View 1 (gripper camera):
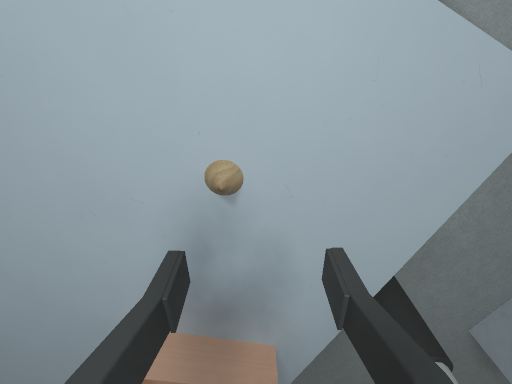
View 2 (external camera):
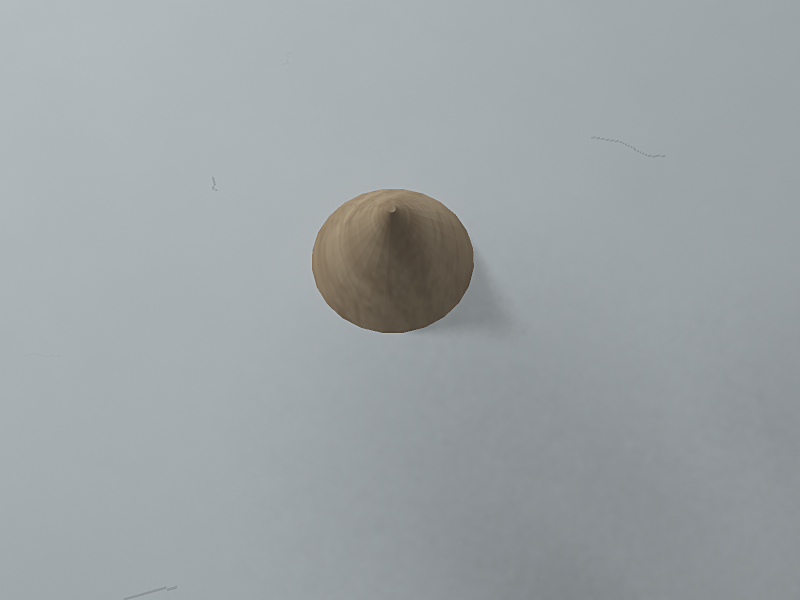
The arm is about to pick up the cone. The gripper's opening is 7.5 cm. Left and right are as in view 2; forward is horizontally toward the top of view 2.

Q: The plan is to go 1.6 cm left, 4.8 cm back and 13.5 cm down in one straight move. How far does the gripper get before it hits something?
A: All the way
